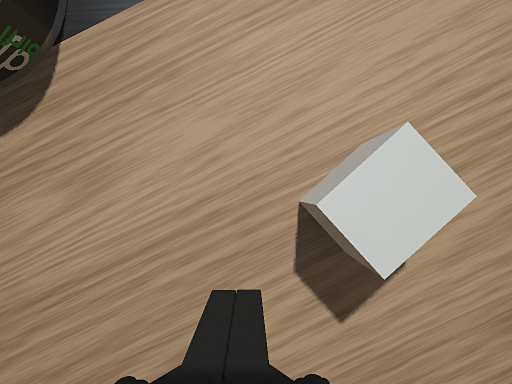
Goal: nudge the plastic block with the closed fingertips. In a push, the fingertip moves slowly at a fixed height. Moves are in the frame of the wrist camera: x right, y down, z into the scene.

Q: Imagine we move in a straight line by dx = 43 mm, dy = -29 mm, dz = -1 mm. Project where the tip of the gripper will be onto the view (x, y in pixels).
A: (355, 230)

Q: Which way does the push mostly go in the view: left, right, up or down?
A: right

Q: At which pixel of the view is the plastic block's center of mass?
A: (370, 199)

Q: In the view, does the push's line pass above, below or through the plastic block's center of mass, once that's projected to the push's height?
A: Below it

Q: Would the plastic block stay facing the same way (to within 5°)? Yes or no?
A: No

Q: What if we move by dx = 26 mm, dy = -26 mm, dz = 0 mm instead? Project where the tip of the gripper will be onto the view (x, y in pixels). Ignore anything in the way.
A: (308, 240)

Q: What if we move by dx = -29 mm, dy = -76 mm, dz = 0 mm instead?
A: (158, 101)

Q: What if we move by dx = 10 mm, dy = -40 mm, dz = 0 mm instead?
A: (265, 199)
